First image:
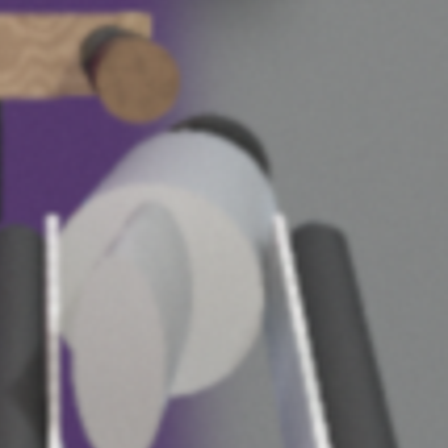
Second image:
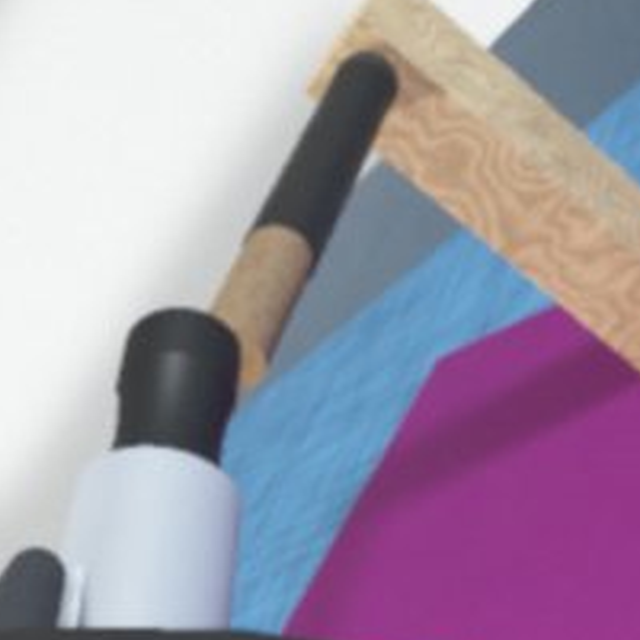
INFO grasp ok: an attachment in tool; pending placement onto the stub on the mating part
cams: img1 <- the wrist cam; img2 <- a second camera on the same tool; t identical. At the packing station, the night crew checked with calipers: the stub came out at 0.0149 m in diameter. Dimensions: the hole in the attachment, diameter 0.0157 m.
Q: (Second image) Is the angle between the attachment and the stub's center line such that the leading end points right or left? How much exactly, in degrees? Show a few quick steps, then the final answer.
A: Leading end at (183, 352)
30 mm back along its center line: (158, 500)
If it were straight, that would be at (110, 483)
The difference has a component of 50.0 px right
At about 6.96 px/mm, that's 50.0 / 6.96 = 7.2 mm
Its rear end leans asin(7.2 / 30) = 14° that way, so its leading end points left
Final answer: left, 14°
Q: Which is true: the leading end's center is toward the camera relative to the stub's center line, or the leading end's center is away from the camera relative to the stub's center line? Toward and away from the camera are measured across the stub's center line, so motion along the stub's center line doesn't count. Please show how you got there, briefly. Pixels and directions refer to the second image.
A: Leading end at (183, 352), stub at (227, 359)
Gap along the axis ≈ 19.4 mm
Pushed straight on, it lands at (221, 280)
Its miss has a component of 66.3 px toward the camera
Scale that way ≈ 4.34 px/mm
Offset = 66.3 / 4.34 = 15.3 mm
Final answer: toward
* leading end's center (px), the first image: (210, 171)
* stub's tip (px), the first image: (138, 81)
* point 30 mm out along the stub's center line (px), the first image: (152, 94)
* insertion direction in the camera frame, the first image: [0.01, 0.02, 1.00]
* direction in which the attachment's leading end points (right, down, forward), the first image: [0.24, -0.05, 0.97]
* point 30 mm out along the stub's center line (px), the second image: (170, 471)
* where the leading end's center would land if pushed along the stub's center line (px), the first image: (196, 156)
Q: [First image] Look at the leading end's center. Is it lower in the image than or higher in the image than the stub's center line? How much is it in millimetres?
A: lower, 13.5 mm
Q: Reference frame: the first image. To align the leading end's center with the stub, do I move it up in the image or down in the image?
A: up
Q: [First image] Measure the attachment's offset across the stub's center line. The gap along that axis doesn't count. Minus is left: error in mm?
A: 10.3 mm
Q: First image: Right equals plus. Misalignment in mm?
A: 10.3 mm
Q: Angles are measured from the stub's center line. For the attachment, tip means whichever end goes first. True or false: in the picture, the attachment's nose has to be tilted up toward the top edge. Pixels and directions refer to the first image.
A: False
